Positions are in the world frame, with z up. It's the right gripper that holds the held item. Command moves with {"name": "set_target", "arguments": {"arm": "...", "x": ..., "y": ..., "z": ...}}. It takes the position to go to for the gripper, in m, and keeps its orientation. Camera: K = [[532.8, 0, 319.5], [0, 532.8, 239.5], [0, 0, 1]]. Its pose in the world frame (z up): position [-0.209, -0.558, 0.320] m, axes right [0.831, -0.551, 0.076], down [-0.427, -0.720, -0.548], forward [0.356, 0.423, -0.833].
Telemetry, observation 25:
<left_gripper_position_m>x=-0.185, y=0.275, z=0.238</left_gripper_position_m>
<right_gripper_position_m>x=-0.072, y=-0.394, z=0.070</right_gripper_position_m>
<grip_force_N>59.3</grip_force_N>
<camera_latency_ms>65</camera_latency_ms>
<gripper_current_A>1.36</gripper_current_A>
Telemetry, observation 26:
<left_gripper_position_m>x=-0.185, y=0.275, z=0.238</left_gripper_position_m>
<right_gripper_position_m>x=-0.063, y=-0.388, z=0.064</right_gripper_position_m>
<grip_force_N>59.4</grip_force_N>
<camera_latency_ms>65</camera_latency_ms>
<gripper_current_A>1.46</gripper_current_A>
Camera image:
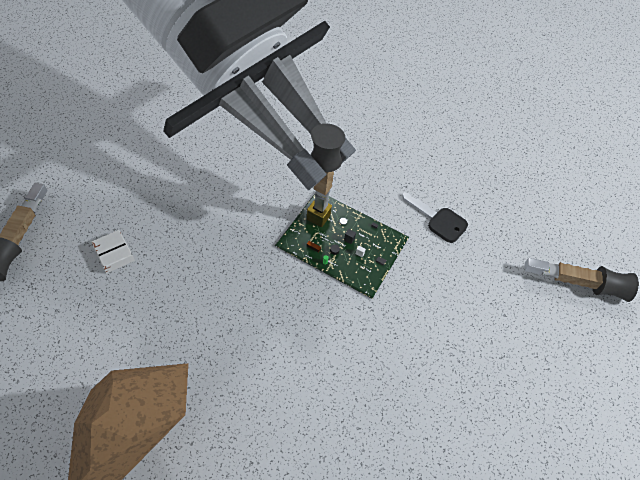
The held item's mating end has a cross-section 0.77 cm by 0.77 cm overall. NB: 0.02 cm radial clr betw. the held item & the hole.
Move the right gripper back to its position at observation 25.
{"name": "set_target", "arguments": {"arm": "right", "x": -0.072, "y": -0.394, "z": 0.070}}

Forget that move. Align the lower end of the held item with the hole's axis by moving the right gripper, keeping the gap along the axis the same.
{"name": "set_target", "arguments": {"arm": "right", "x": -0.063, "y": -0.387, "z": 0.064}}

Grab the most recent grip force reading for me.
59.4 N

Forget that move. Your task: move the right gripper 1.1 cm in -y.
{"name": "set_target", "arguments": {"arm": "right", "x": -0.063, "y": -0.399, "z": 0.064}}
